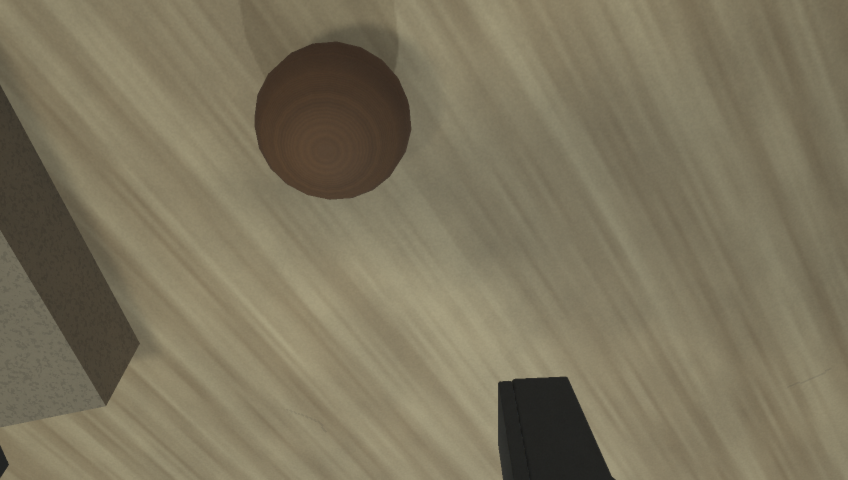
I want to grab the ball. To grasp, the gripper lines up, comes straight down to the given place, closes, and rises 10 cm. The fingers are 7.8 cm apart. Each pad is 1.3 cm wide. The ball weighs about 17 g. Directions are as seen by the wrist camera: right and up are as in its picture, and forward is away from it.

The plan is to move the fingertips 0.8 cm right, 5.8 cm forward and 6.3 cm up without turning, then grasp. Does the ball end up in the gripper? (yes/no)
yes

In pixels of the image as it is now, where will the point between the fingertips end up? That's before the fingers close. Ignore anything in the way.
(343, 94)

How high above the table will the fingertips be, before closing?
2.3 cm
